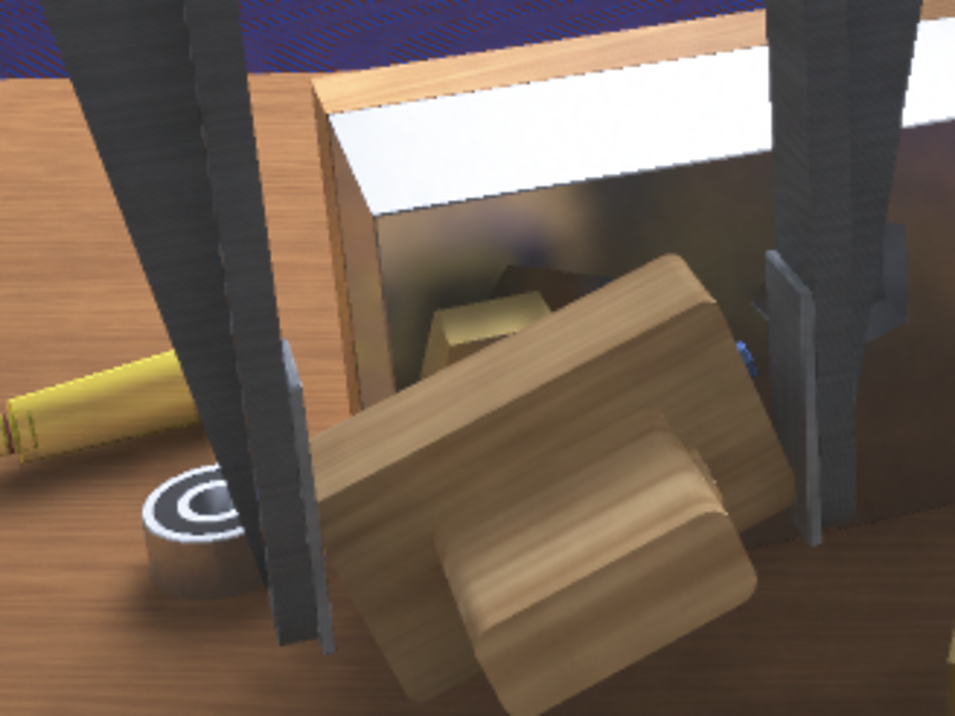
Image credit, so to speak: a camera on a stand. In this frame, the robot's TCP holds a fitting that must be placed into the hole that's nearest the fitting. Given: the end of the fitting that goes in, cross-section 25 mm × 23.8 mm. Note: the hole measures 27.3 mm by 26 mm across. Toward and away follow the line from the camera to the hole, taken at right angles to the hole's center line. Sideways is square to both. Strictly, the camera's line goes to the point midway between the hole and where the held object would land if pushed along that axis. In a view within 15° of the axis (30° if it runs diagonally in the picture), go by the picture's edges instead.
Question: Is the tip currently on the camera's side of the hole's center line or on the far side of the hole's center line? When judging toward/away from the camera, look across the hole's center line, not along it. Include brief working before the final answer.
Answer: Tip at [492, 363], hole at [543, 342]
Gap along the axis ≈ 4.7 mm
Pushed straight in, it lands at [485, 349]
Its miss has a component of 21.7 px towards the camera
Scale that way ≈ 5.88 px/mm
Offset = 21.7 / 5.88 = 3.7 mm
Final answer: camera's side
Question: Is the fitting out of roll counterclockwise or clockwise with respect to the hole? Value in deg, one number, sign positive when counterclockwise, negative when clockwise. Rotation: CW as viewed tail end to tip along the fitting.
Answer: 19
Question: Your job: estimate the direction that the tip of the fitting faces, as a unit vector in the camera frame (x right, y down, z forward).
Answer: [-0.29, -0.30, 0.91]
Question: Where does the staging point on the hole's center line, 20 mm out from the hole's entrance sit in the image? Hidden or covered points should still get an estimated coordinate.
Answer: [577, 402]
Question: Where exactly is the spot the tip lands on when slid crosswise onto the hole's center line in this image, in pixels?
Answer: [551, 355]
